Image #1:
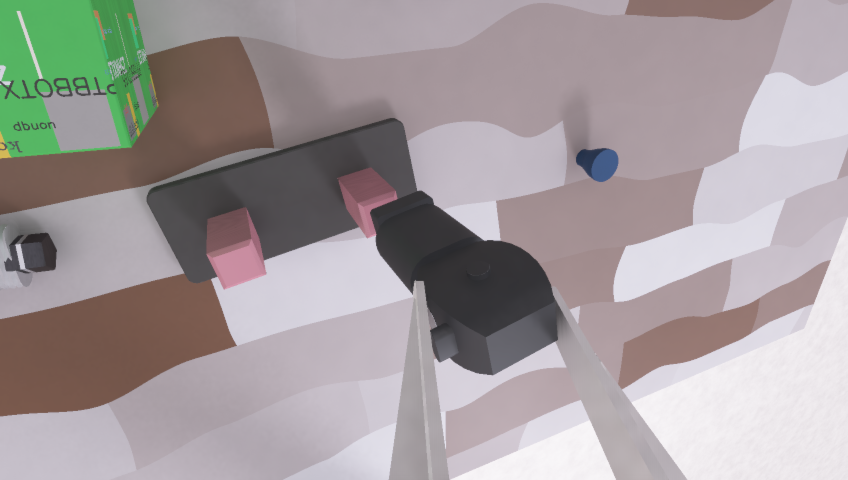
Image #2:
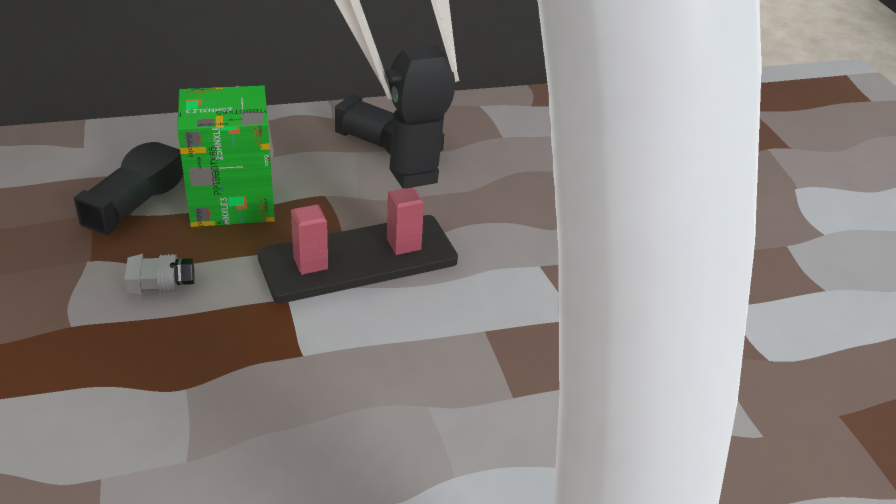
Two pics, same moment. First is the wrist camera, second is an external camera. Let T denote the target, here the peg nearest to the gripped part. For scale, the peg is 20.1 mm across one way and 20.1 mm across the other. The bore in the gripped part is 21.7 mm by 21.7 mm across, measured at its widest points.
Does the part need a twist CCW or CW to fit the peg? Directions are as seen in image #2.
It needs a 2° twist CW.
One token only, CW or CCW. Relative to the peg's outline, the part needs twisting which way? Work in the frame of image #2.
CW
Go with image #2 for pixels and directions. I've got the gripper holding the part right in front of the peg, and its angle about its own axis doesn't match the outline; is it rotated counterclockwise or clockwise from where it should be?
It's rotated 2° counterclockwise from where it should be.
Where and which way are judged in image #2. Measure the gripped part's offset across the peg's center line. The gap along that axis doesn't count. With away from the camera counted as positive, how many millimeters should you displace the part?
-1.8 mm
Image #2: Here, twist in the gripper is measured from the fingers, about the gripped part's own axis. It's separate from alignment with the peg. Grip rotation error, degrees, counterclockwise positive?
+19°
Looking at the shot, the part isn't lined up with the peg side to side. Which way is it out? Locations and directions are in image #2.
Right
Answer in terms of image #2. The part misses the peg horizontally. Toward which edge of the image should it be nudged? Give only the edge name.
left
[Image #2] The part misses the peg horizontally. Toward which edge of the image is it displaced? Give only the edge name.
right
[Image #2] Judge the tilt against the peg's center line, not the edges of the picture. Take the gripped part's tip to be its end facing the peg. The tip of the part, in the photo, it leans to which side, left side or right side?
left
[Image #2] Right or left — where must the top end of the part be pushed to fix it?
It must be pushed to the left.
